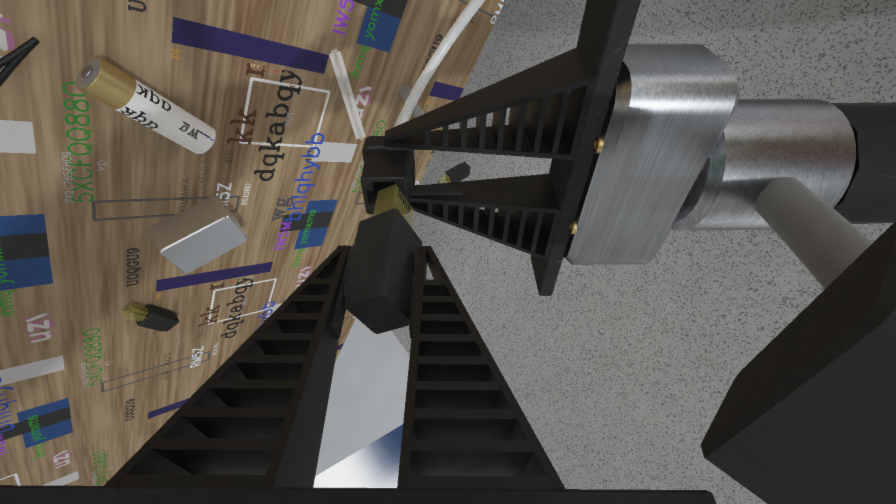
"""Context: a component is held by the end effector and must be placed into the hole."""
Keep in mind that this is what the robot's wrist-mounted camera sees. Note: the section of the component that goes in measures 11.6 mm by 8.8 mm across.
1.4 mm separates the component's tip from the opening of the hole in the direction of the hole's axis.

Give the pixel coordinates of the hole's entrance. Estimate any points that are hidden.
[385, 197]

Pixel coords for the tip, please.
[396, 200]

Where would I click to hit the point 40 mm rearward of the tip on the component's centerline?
[381, 299]

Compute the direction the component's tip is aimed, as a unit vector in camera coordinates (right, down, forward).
[0.00, -0.73, 0.69]

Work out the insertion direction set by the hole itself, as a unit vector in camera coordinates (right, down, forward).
[-0.02, -0.71, 0.70]

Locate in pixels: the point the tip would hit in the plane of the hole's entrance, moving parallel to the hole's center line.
[396, 197]

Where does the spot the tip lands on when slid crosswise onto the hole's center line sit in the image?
[385, 199]

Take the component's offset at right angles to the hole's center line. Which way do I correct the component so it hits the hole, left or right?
left

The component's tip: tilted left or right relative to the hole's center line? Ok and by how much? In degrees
Right, 1 degree

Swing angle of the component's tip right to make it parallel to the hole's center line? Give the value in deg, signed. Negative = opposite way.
-1

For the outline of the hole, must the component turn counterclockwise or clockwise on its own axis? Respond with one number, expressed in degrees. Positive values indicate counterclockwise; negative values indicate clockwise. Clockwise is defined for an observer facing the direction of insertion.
-26
